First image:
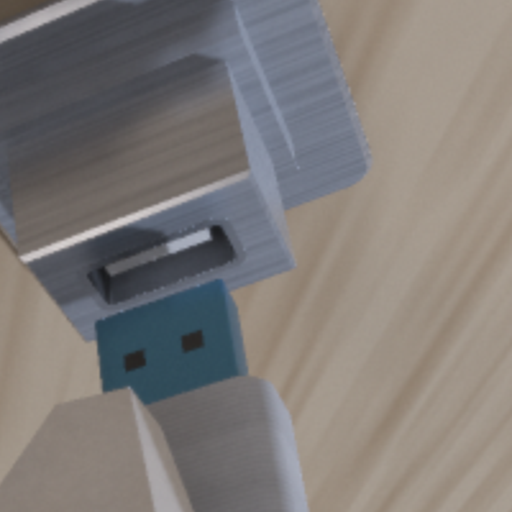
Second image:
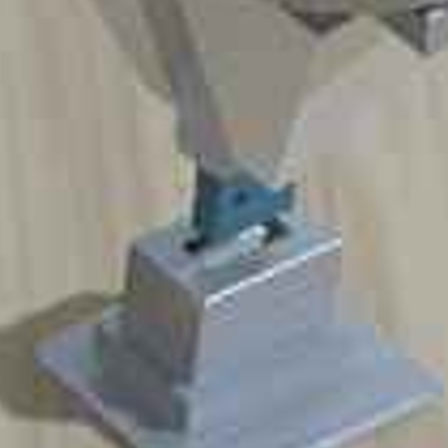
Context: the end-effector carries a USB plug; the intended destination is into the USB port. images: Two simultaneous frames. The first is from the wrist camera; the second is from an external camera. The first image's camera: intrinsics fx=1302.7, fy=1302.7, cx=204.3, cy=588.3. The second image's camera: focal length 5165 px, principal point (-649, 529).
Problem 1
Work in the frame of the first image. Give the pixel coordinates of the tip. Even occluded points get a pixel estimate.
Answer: (165, 312)
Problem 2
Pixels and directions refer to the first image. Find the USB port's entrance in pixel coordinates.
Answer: (162, 265)
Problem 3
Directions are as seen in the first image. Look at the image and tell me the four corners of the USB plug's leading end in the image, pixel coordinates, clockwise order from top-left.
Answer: (92, 319), (221, 275), (238, 305), (113, 347)
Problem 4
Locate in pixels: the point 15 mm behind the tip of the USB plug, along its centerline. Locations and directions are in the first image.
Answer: (185, 456)
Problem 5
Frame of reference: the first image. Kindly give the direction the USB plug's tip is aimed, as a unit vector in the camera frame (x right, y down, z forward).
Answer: [-0.12, -0.89, 0.45]
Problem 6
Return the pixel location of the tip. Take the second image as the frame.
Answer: (241, 218)
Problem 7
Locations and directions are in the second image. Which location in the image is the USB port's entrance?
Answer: (236, 239)
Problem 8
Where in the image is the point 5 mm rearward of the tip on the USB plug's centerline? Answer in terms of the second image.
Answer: (245, 185)
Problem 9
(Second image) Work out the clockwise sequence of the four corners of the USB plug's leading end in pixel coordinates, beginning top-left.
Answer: (189, 227), (268, 190), (294, 210), (214, 247)
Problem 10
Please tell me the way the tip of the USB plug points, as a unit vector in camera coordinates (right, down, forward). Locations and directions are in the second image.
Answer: [0.03, 0.74, 0.67]
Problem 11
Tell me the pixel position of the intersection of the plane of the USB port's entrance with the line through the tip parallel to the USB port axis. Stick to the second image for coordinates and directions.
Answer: (237, 246)
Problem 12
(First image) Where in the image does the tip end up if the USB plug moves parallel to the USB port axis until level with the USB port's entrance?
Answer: (159, 276)
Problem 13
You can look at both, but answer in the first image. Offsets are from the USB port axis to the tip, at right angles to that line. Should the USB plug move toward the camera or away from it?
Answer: toward
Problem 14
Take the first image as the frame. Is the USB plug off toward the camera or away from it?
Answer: away
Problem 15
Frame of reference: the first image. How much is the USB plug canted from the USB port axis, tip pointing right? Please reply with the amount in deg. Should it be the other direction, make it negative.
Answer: 1
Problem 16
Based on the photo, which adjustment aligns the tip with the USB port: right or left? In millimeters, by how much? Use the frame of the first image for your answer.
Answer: Right, 0.4 mm
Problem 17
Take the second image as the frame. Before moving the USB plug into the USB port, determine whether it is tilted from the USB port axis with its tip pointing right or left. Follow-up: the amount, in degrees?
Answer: Right, 2°
